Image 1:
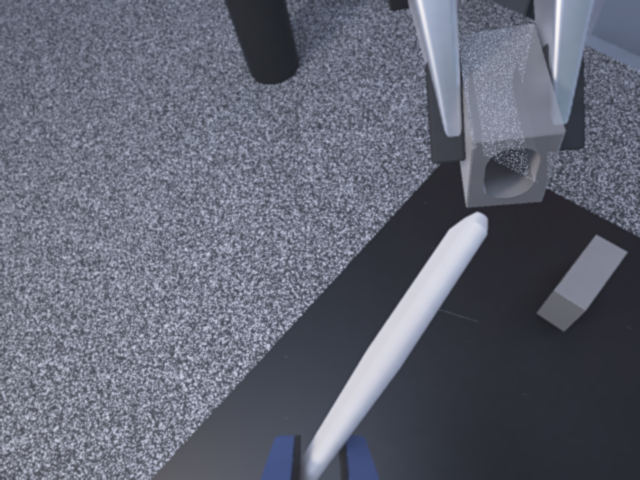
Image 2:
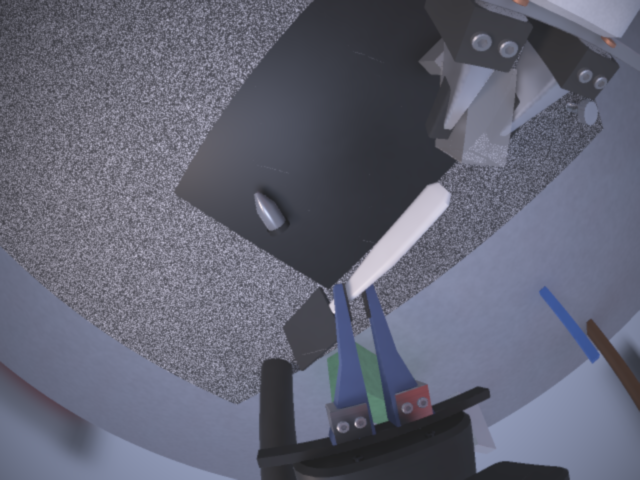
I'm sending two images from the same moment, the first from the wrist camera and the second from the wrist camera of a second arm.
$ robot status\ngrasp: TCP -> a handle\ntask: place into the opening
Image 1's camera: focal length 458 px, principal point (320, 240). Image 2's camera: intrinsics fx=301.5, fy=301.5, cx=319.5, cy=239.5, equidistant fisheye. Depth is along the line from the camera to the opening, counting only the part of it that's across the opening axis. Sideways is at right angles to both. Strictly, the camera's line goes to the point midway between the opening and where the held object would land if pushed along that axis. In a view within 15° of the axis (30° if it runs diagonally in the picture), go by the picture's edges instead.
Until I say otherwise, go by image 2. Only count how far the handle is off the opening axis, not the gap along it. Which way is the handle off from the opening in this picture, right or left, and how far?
Left, 8.0 mm
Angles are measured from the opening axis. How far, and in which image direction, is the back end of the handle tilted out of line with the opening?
31.4° to the left
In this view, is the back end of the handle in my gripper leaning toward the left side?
Yes
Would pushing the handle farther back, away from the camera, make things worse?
No
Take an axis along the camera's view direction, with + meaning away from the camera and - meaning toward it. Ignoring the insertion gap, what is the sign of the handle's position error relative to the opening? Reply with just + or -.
-
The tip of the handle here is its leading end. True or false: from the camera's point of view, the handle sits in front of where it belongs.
True
